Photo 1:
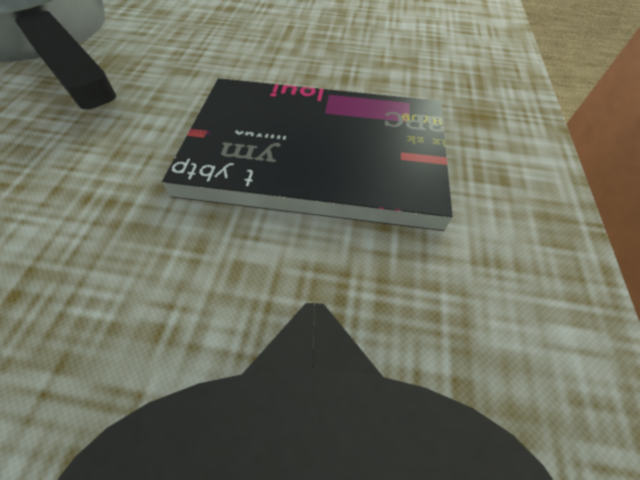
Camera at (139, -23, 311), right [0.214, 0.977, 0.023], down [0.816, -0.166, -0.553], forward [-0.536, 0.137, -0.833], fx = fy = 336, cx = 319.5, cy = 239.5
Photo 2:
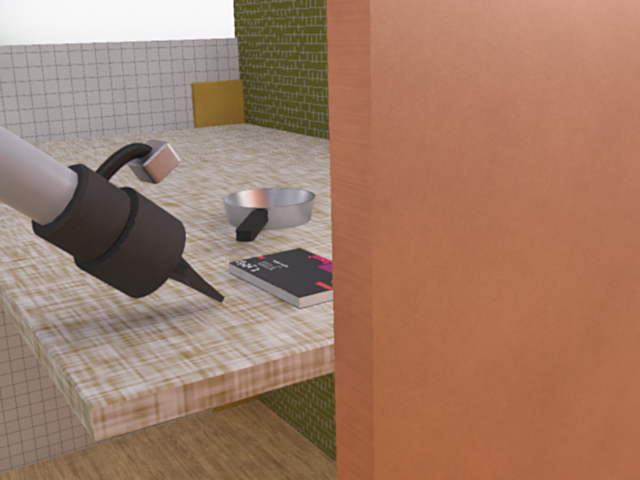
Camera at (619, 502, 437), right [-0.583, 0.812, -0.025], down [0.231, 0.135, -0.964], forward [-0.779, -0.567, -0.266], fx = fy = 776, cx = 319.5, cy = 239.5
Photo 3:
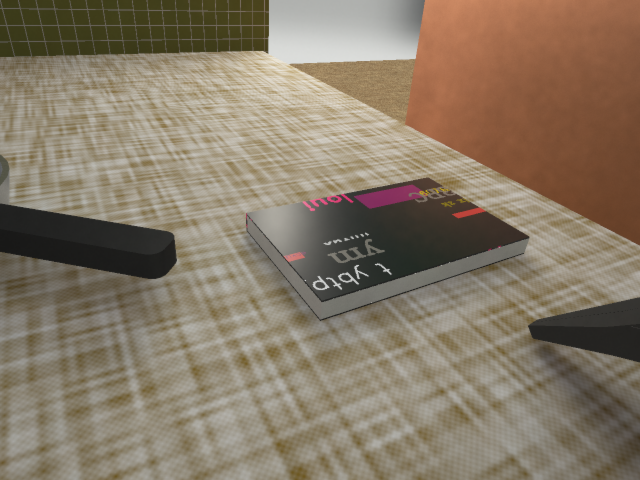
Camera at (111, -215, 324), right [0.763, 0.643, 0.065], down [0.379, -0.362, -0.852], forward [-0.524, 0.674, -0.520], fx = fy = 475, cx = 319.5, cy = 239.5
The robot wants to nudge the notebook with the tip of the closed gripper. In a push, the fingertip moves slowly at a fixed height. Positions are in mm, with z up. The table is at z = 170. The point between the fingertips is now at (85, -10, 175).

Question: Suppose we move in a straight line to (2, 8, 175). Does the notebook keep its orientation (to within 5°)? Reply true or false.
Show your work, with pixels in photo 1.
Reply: The push goes from (314, 308) to (315, 166).
In photo 1, it goes mostly up.
The center of mass is at (316, 145).
The push's line passes through the center of mass.
Pushing up, through the center of mass, slides it with almost no turn.
Answer: true

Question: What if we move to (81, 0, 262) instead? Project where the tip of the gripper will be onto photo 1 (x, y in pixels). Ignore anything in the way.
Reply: (358, 132)
